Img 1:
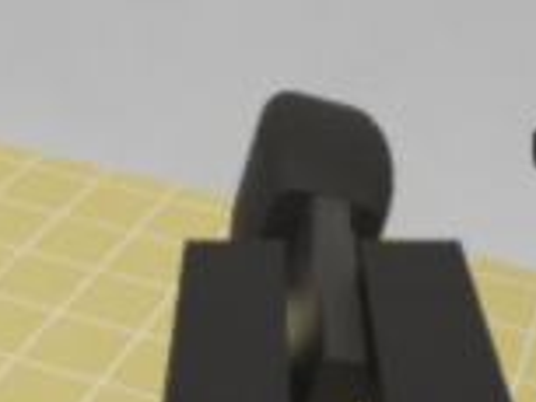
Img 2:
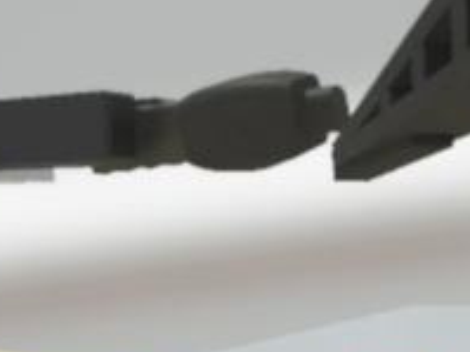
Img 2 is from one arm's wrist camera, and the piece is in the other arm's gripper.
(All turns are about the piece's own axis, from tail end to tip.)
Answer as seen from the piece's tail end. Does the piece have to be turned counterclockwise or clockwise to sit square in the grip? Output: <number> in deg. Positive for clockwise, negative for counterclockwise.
-16
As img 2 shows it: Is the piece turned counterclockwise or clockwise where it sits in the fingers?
counterclockwise
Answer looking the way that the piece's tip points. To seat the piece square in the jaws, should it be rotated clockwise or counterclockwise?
counterclockwise
